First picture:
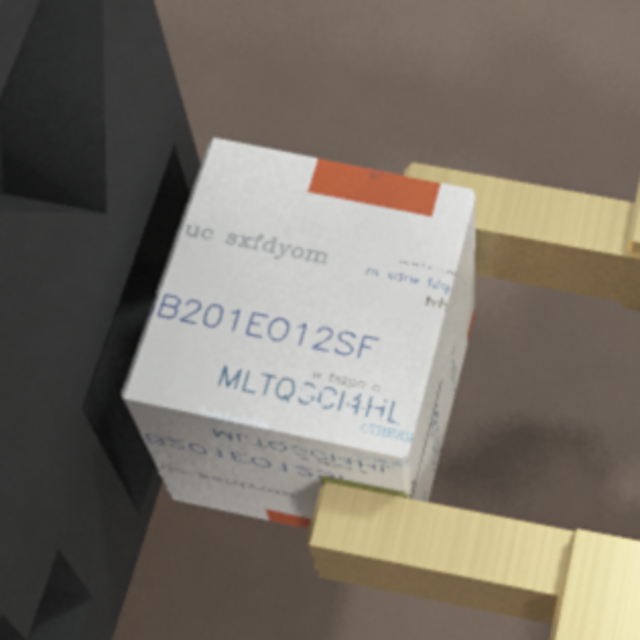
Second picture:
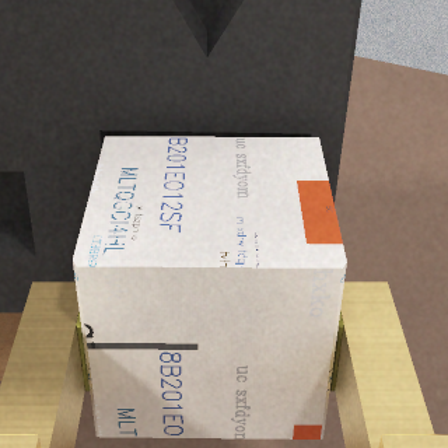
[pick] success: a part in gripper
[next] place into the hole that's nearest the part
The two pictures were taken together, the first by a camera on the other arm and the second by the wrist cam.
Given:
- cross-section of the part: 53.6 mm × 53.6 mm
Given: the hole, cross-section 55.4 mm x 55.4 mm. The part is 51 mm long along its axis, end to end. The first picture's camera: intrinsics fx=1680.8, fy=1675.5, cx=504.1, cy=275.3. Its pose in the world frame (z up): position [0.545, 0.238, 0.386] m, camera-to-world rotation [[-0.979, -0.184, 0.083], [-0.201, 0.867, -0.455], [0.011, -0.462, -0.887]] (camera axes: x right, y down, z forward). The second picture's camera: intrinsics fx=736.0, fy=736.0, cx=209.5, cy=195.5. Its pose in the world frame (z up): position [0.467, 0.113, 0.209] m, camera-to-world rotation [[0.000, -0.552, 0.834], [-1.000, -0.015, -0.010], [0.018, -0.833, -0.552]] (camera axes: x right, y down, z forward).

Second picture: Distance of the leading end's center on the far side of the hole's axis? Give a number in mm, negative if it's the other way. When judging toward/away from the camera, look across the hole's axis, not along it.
-3.8
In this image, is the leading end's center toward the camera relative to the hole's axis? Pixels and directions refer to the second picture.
yes
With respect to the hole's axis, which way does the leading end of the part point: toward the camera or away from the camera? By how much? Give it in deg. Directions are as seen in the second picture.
toward, 1°
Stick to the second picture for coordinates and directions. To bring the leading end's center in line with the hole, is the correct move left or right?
left
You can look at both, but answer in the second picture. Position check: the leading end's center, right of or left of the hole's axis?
right
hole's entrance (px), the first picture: [156, 336]
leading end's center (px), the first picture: [188, 324]
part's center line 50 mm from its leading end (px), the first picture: [440, 377]
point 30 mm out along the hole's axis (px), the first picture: [305, 364]
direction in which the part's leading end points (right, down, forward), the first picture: [-0.98, -0.20, 0.08]
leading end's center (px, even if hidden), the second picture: [211, 221]
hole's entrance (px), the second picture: [204, 218]
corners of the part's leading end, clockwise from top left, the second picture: [109, 137], [315, 138], [300, 293], [122, 292]
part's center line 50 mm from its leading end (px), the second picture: [209, 357]
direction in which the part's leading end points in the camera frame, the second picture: [0.01, -0.56, 0.83]
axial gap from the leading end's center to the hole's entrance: 6.6 mm
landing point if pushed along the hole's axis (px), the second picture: [211, 207]
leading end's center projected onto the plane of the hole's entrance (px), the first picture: [155, 318]
